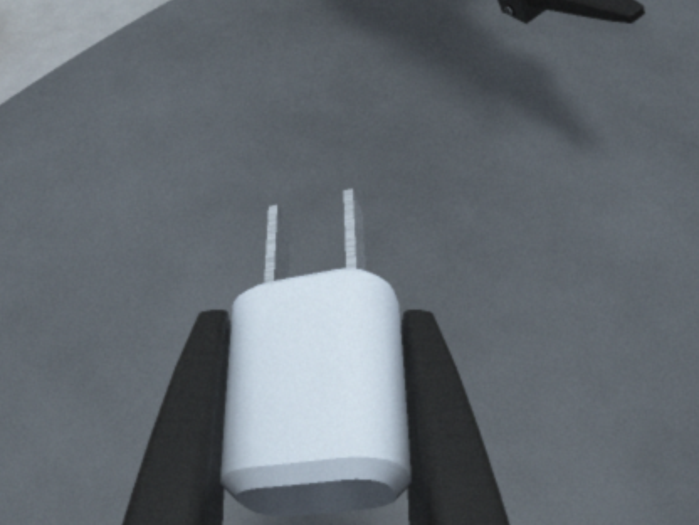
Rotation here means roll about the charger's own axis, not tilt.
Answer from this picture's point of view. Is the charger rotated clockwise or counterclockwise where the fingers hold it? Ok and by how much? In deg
Counterclockwise, 17.3 deg
